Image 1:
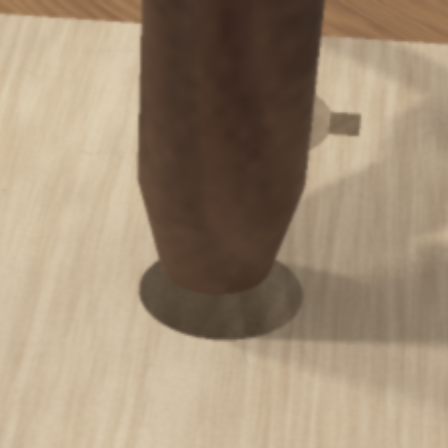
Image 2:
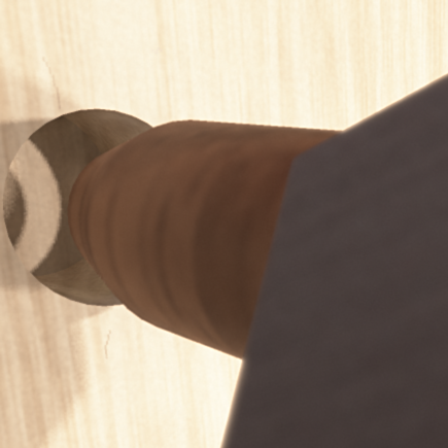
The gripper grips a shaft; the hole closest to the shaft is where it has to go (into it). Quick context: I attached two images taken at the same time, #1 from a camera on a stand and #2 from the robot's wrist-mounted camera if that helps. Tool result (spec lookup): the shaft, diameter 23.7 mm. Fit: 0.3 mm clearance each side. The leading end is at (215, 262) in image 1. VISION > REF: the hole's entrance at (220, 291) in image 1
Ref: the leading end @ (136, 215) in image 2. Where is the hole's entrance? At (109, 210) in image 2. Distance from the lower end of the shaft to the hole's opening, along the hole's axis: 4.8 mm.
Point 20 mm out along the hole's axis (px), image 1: (228, 172)
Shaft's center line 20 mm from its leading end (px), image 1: (223, 139)
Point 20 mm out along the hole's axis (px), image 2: (194, 229)
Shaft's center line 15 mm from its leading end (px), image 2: (202, 230)
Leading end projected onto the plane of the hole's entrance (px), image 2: (117, 211)
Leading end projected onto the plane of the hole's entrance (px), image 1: (213, 289)
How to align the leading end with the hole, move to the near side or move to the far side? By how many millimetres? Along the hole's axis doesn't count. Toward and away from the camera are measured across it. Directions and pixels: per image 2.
1 mm to the near side
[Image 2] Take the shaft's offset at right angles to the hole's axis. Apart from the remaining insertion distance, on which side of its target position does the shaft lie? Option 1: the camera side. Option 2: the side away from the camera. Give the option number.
2
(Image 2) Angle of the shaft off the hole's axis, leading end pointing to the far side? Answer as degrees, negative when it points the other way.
0
